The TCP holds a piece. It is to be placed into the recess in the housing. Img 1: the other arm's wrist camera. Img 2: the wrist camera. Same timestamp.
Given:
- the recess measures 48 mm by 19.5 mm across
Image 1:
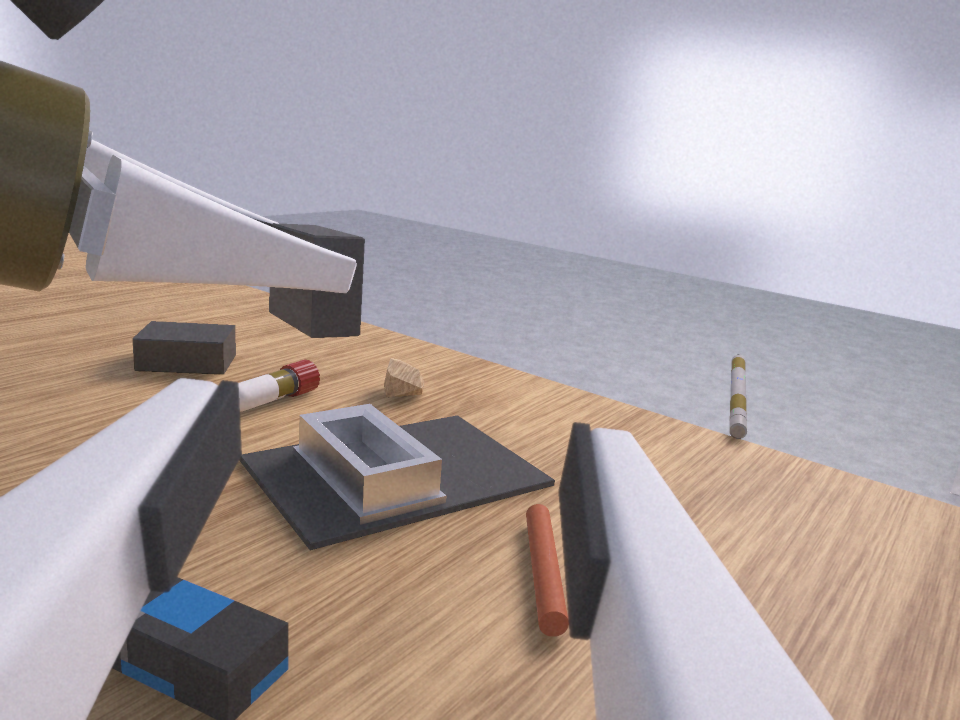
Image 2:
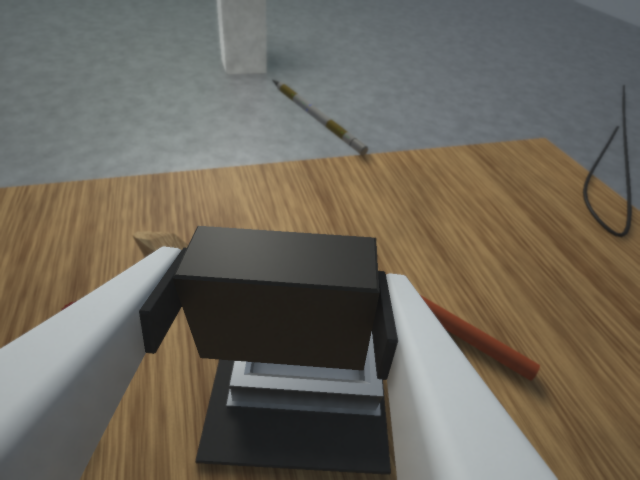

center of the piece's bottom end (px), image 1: [312, 324]
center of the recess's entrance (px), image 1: [367, 436]
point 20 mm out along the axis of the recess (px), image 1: [369, 389]
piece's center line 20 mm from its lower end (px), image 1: [314, 271]
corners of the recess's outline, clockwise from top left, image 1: [320, 418], [362, 411], [418, 455], [372, 464]
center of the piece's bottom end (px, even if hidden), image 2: [285, 337]
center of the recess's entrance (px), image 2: [309, 352]
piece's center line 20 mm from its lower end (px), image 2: [283, 295]
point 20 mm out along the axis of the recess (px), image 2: [313, 327]
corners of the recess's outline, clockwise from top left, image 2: [256, 328], [363, 336], [365, 378], [249, 370]
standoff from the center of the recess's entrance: 45.9 mm
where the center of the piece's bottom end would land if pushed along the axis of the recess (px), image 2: [281, 398]
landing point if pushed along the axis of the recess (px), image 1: [310, 435]
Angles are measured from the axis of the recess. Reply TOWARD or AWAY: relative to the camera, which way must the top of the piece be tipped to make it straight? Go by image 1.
TOWARD
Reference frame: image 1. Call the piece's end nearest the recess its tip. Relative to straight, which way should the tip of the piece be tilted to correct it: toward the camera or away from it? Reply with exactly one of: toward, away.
away
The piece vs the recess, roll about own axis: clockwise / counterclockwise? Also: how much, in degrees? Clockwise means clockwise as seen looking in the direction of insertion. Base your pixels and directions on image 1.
2 deg clockwise
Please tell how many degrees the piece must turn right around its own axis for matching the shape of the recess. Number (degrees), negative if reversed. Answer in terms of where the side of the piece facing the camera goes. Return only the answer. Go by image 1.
+2
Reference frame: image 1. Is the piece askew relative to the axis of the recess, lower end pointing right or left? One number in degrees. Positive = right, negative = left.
-1
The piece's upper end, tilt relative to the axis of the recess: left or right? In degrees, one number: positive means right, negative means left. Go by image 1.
+1
